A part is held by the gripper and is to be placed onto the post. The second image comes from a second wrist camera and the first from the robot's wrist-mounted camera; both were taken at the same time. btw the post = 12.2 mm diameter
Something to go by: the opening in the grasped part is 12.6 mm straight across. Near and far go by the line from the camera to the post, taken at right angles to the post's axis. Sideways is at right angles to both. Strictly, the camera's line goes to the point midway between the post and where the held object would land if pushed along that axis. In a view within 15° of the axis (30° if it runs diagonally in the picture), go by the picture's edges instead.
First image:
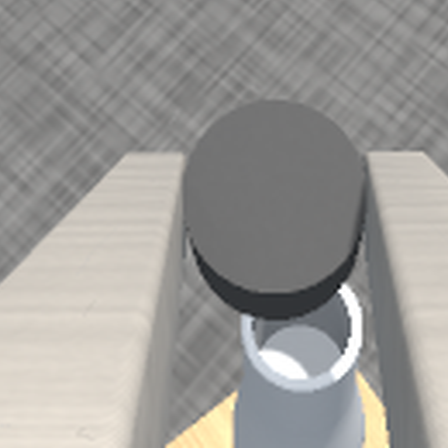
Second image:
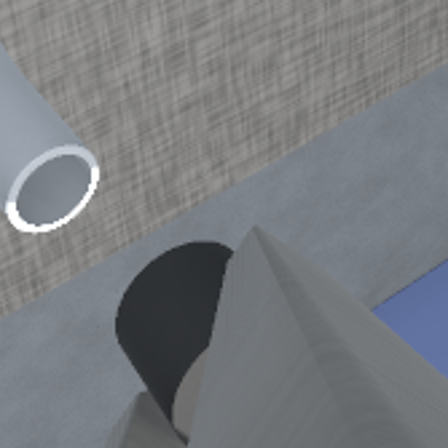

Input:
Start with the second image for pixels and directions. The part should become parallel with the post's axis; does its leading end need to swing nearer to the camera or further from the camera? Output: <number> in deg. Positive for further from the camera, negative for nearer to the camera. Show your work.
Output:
If it were straight, the part would be seen about 55° from end-on
It's seen about 48° from end-on
Its back end leans 55 - 48 = 7° nearer to the camera, so its leading end points further from the camera
Answer: -7
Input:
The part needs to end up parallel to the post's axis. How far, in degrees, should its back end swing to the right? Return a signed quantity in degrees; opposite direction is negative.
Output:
3
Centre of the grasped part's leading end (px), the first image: (275, 228)
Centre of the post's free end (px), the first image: (301, 324)
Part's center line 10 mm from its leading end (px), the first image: (274, 203)
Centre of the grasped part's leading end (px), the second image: (180, 301)
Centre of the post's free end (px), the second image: (54, 190)
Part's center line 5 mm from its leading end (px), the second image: (202, 331)
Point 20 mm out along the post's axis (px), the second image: (143, 300)
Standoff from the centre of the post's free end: 23.1 mm
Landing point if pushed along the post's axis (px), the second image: (73, 175)
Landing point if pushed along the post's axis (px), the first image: (276, 312)
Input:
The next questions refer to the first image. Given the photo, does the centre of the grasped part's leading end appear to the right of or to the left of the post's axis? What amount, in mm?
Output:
Left, 2.6 mm
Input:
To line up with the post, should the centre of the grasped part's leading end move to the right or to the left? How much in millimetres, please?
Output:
Right, 2.6 mm
